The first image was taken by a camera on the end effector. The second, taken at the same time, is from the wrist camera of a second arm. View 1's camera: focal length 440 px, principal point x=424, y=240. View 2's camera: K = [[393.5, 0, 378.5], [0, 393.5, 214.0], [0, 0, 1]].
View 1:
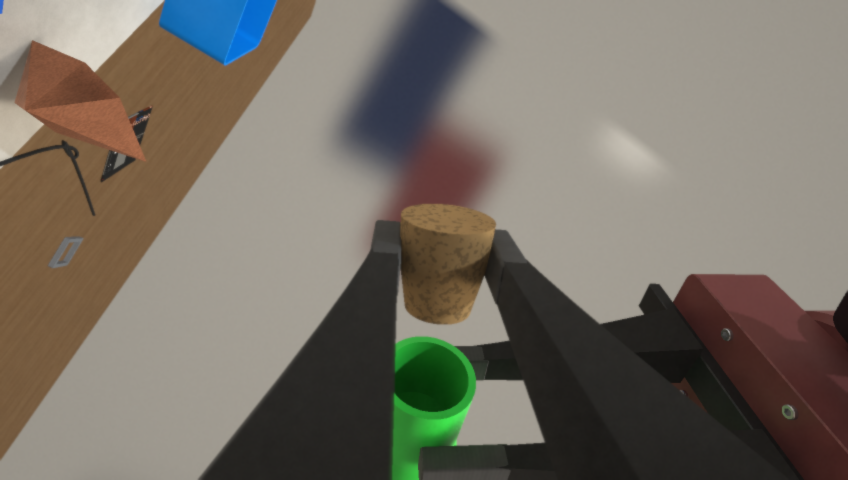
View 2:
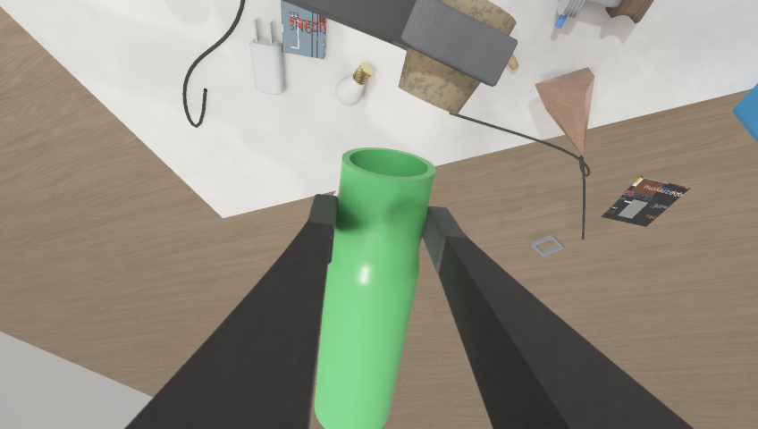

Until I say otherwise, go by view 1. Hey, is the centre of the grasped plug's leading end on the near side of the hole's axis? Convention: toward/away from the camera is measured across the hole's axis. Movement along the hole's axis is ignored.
No
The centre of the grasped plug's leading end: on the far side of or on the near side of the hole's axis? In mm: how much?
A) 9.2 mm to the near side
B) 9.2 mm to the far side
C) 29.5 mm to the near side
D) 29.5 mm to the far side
B
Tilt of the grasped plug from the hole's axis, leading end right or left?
Right
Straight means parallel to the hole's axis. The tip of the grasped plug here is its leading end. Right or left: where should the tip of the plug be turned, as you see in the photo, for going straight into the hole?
left
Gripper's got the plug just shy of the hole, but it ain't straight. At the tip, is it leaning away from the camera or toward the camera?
Toward
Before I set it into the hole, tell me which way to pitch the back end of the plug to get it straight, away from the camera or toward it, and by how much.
Toward the camera by 15°
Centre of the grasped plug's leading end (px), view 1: x=437, y=306
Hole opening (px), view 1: x=428, y=374
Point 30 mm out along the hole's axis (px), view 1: x=445, y=312
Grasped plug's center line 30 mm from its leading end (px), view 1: x=448, y=219
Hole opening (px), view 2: x=389, y=162
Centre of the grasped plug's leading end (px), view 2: x=427, y=100
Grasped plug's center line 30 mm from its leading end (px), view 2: x=471, y=6
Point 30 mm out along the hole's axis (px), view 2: x=402, y=72
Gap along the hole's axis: 22.4 mm
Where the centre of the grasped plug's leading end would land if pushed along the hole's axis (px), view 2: x=415, y=165
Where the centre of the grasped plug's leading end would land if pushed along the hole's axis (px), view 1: x=425, y=351
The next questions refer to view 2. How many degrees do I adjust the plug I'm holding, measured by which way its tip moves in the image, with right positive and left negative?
15°
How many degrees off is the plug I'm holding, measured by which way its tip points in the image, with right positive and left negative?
-15°
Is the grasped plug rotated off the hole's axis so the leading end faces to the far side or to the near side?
Near side
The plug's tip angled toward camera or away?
toward
